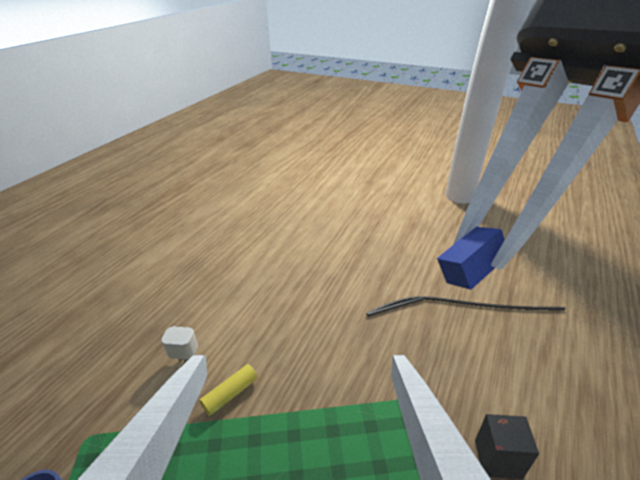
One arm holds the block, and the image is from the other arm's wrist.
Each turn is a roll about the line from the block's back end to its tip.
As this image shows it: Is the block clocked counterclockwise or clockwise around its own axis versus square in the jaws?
Counterclockwise
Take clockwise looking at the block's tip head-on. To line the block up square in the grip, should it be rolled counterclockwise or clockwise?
Clockwise
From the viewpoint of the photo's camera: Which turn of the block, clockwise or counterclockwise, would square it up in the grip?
Clockwise
